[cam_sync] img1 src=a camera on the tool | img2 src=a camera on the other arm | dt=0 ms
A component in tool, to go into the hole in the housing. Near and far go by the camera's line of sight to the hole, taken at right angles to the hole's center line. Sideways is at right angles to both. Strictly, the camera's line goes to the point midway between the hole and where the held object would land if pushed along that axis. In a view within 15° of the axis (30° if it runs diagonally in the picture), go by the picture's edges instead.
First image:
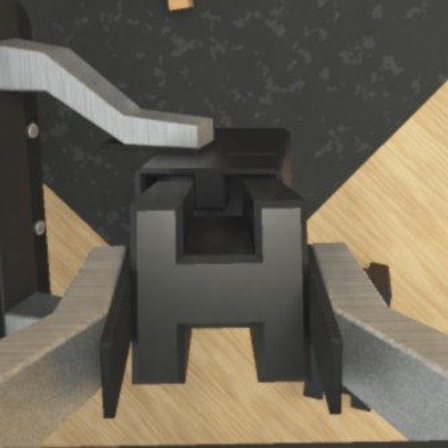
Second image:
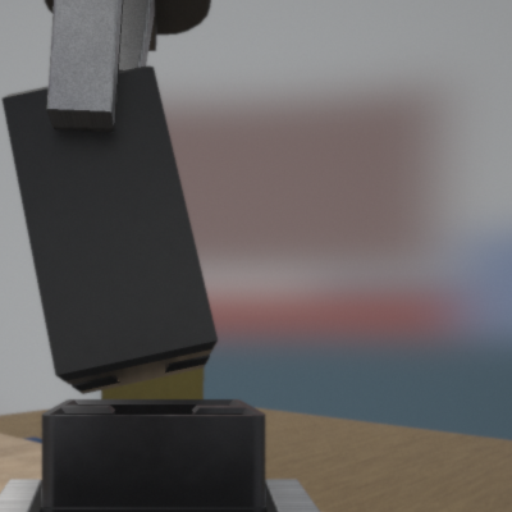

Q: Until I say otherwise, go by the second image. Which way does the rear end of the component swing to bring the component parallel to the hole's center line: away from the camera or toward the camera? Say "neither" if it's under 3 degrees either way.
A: Toward

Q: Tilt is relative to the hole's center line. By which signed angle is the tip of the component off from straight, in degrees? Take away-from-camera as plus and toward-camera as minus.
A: -8.8°

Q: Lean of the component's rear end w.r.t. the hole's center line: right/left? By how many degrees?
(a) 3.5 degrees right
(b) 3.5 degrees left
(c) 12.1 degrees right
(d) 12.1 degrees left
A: d

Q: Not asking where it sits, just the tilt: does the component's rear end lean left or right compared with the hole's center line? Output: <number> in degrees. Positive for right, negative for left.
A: -12.1

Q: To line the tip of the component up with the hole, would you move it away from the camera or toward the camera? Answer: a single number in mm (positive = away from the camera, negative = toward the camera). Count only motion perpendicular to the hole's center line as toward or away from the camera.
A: -3.3

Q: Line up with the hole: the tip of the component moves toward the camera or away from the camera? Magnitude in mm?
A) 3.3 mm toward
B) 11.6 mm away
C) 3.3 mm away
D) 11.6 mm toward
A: A

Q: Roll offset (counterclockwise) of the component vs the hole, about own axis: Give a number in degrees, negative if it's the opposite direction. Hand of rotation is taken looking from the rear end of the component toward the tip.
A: 0.0

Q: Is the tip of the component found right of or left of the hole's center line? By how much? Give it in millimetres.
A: 2.4 mm left

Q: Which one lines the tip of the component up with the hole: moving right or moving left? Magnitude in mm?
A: 2.4 mm right
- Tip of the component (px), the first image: (219, 240)
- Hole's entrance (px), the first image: (209, 240)
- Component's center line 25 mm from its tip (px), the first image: (219, 258)
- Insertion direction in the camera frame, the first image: [0.15, -0.15, 0.98]
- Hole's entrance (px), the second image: (153, 406)
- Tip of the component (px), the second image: (141, 374)
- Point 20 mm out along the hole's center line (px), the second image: (153, 301)
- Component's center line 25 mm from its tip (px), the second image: (115, 253)
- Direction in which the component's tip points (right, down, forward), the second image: [0.21, 0.96, -0.16]
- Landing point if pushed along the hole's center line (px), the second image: (141, 404)
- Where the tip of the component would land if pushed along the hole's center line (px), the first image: (222, 231)

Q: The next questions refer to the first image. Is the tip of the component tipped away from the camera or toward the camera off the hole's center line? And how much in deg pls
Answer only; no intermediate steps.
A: 14.6 degrees away

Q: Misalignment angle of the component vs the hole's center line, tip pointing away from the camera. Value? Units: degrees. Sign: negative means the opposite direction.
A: +14.6
